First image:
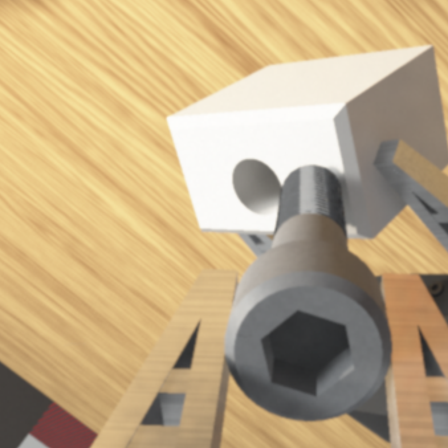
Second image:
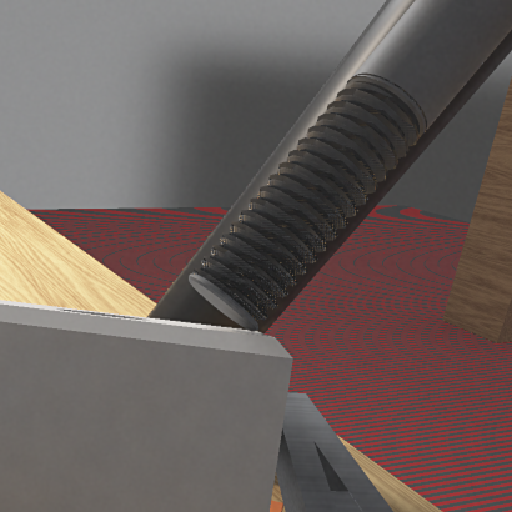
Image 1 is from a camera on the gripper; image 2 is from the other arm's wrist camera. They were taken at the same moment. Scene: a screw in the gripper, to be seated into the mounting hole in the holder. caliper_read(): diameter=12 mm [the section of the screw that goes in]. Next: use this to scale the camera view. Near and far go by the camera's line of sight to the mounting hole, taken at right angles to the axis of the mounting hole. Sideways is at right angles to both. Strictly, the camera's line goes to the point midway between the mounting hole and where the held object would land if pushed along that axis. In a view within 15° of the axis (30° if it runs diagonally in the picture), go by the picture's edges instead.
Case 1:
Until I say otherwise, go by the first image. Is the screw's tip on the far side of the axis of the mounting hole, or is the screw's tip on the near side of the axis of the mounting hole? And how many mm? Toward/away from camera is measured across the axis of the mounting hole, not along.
13.6 mm to the near side
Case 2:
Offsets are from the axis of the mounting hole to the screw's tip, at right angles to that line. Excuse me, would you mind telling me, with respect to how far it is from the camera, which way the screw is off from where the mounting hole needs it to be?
Too near the camera
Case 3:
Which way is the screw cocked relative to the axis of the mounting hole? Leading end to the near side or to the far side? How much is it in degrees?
31° to the far side
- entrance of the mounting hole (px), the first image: (257, 187)
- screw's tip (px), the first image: (311, 193)
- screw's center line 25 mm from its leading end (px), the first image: (310, 234)
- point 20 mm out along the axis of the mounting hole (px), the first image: (198, 229)
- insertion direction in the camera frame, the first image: [0.55, -0.46, 0.70]
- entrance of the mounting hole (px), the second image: (102, 314)
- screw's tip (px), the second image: (220, 305)
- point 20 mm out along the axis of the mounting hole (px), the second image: (120, 164)
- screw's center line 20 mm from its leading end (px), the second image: (320, 185)
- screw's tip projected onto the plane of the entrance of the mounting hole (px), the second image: (217, 328)
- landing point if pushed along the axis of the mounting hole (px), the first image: (319, 186)
